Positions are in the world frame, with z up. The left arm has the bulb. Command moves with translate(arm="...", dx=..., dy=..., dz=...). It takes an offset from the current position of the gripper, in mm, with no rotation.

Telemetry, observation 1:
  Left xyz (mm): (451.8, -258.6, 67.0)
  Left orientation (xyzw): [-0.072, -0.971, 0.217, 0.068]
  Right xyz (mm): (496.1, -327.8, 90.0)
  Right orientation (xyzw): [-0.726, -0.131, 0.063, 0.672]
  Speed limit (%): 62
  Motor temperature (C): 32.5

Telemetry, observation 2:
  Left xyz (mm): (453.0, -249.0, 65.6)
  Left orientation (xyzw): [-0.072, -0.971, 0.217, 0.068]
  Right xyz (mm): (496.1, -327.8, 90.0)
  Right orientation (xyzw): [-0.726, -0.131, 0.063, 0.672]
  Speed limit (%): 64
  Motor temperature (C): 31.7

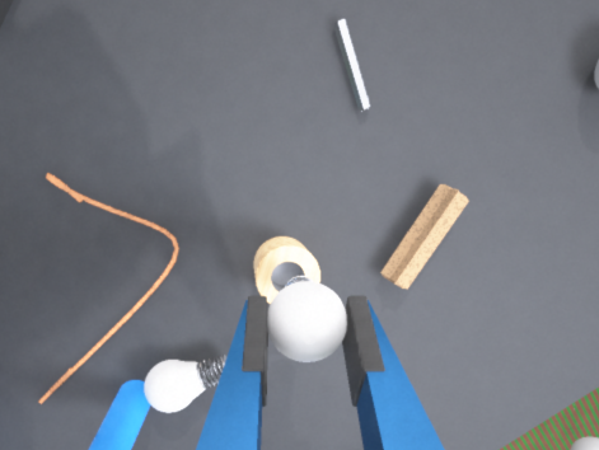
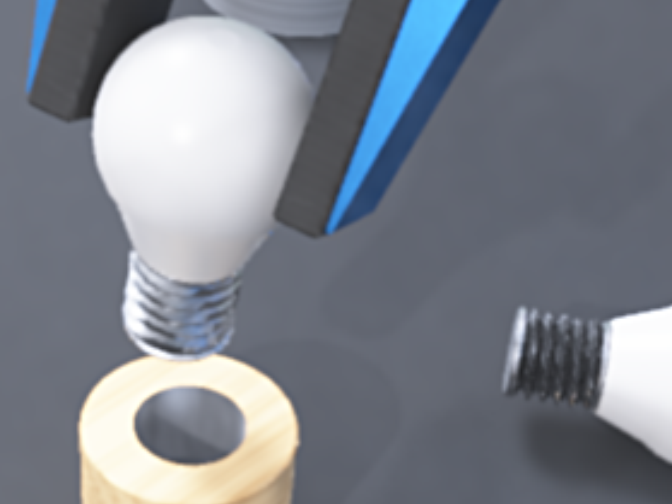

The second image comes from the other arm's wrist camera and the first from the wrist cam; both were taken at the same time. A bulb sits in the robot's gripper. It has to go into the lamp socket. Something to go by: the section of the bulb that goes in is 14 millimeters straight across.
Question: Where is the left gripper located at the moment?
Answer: (453.0, -249.0, 65.6)
